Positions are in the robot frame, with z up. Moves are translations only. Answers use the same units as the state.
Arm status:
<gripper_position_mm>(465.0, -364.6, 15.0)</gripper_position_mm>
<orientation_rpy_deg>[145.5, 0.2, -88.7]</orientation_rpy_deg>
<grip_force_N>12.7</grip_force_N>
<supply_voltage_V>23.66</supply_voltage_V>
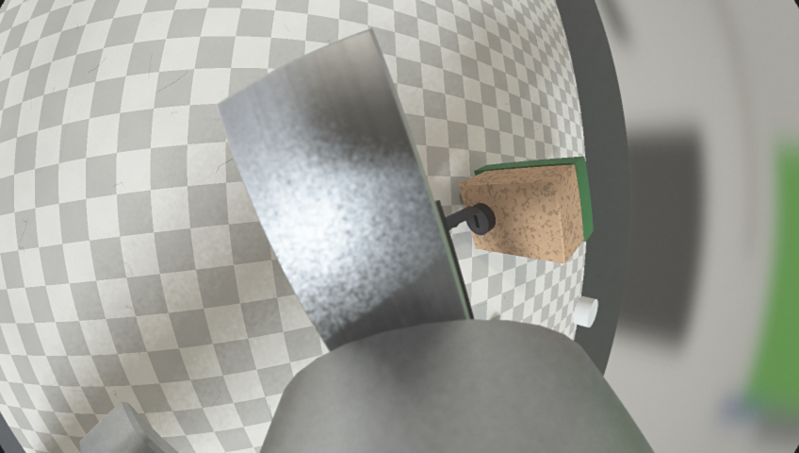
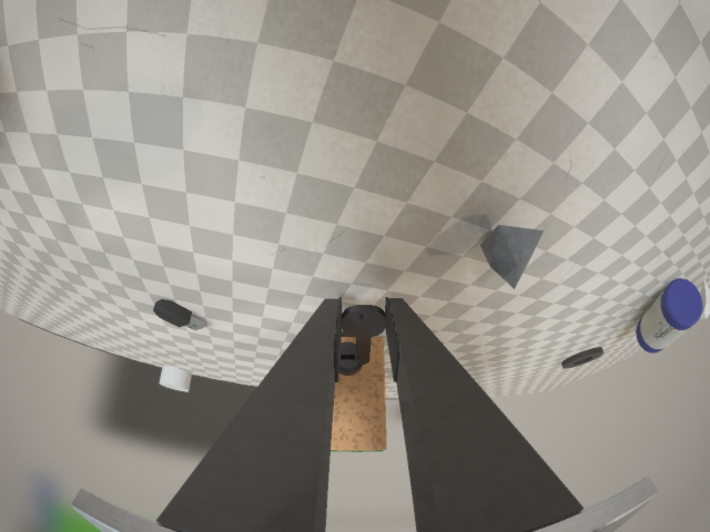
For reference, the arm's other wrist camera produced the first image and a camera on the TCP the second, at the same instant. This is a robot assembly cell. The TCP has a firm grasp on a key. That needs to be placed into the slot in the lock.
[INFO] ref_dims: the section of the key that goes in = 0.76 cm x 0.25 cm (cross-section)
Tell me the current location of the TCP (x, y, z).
(465.0, -364.6, 15.0)

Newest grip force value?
12.7 N
